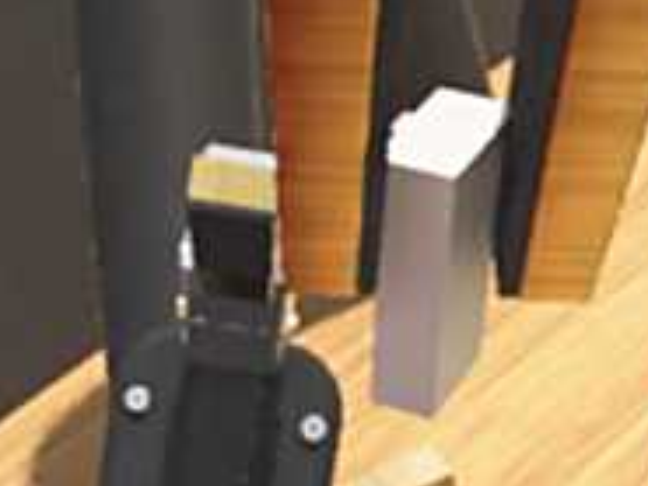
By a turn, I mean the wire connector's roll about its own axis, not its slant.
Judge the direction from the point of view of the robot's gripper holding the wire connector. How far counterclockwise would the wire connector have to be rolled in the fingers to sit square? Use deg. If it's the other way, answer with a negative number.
26.4
